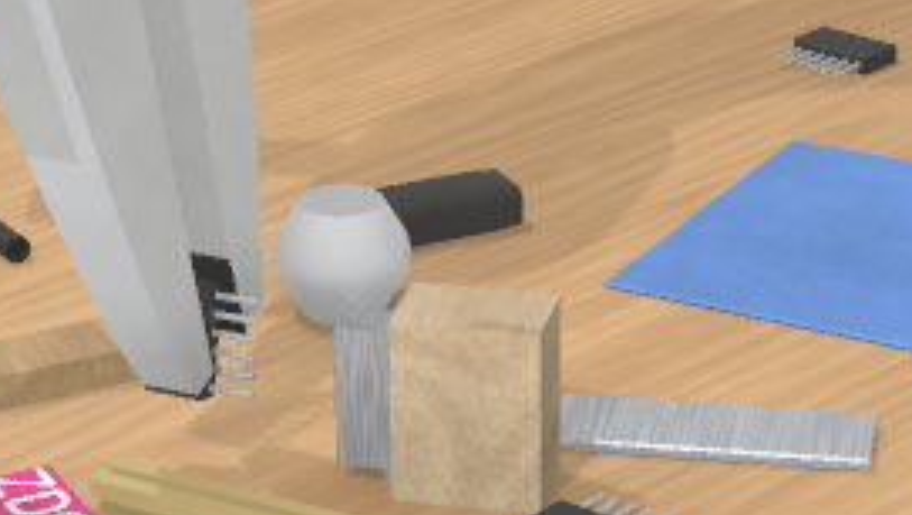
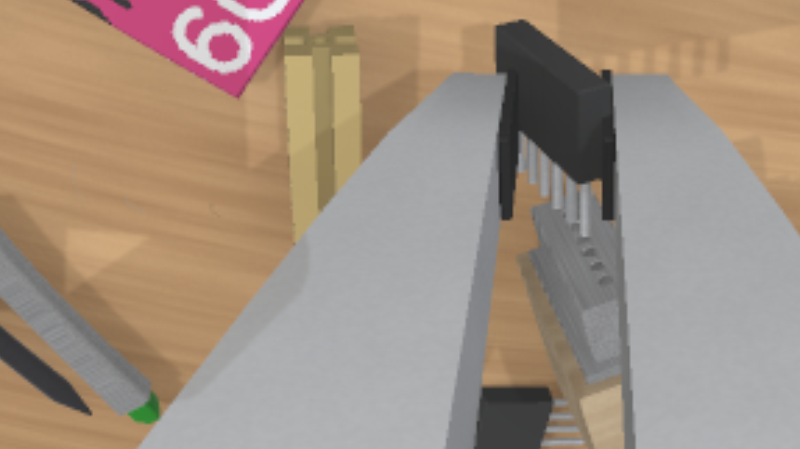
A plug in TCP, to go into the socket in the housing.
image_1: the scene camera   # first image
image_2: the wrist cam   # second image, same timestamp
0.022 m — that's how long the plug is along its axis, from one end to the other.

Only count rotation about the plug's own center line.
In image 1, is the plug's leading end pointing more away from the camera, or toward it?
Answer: Toward
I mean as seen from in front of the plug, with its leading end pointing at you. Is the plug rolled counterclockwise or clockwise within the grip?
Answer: Clockwise
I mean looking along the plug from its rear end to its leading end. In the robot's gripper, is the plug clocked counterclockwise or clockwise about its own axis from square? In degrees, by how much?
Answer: Counterclockwise, 29.7°
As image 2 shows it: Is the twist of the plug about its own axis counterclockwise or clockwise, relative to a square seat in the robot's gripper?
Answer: Counterclockwise
